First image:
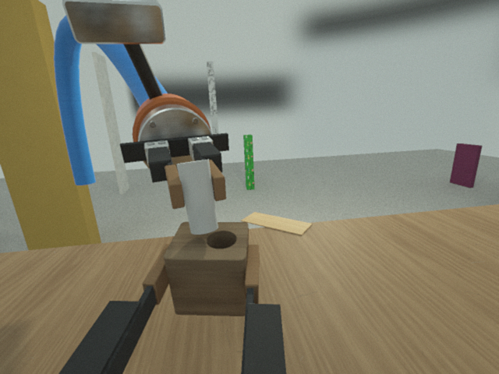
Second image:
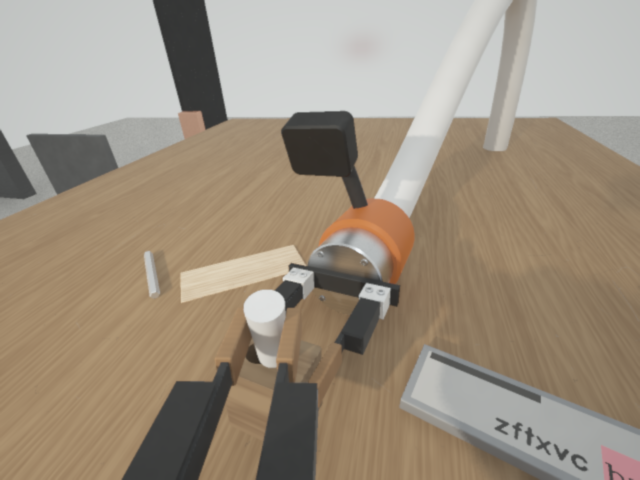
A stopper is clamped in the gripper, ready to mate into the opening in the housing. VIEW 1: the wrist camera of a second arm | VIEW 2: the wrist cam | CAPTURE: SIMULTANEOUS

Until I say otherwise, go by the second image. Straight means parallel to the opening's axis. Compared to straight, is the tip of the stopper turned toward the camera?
No
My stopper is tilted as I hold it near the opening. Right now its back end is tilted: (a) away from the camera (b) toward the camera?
b
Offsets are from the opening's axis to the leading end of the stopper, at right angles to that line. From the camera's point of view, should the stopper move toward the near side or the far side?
Toward the far side.
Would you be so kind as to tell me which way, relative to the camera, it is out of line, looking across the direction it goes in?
Toward the camera
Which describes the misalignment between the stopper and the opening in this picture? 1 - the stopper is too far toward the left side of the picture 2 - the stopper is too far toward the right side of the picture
2
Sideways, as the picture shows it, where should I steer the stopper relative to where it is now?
Further left
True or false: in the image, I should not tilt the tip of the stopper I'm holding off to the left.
False
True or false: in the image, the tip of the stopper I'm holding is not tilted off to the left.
True
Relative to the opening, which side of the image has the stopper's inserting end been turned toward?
Right
